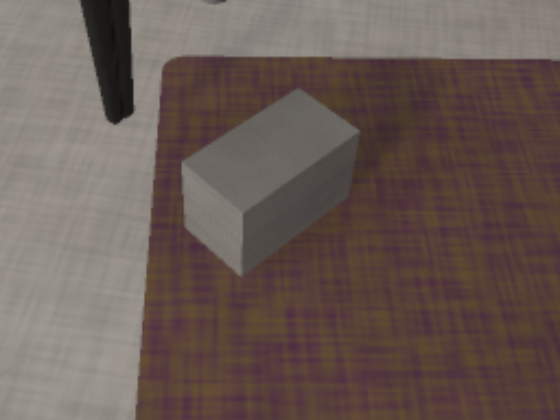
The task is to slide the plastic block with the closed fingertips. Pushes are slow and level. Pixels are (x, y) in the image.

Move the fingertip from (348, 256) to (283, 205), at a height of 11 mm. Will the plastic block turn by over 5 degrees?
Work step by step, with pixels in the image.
In the image, it goes mostly left.
The center of mass is at (270, 180). Projected to the push's height, it's at (269, 192).
The push's line passes through the center of mass.
Pushing left, through the center of mass, slides it with almost no turn.
Answer: No
